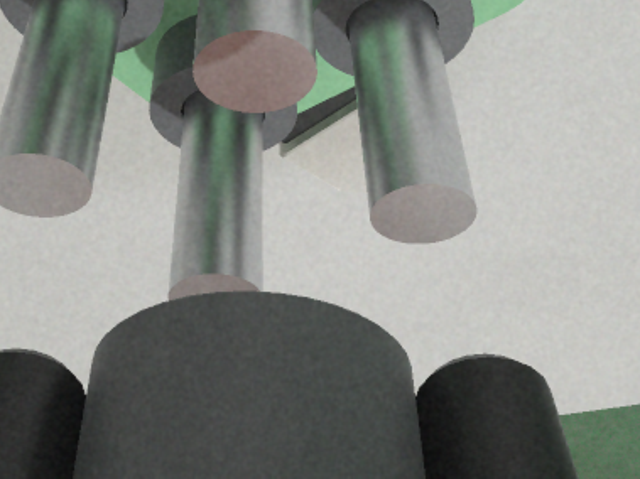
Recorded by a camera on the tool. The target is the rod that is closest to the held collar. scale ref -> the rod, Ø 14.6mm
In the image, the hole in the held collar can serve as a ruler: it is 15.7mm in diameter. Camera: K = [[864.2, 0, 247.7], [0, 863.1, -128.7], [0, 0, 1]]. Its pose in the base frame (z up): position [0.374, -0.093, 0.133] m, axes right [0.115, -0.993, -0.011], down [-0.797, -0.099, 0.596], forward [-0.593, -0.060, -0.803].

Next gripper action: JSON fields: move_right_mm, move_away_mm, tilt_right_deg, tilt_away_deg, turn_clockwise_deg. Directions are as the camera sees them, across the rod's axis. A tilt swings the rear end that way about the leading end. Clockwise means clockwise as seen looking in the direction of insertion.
{"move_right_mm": 0.2, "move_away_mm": -0.3, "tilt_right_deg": 1, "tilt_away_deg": 1, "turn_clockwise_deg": 0}
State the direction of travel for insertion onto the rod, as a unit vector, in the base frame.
[0.00, 0.00, -1.00]
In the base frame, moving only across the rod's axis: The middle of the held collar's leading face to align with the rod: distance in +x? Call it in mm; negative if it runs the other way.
+0.3
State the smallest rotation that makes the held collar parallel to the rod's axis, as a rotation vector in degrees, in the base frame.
[1, -1, 0]
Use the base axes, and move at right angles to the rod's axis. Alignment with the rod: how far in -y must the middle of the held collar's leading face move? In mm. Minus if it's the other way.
+0.1
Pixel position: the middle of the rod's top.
(255, 73)
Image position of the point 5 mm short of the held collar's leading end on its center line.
(250, 437)
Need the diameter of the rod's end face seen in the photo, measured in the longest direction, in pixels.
124 px
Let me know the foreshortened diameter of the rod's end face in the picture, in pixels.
82 px
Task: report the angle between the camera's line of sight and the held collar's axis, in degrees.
66 deg
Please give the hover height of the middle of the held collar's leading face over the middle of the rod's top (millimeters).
33.1 mm
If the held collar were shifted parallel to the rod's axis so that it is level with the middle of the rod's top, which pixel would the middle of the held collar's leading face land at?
(253, 74)
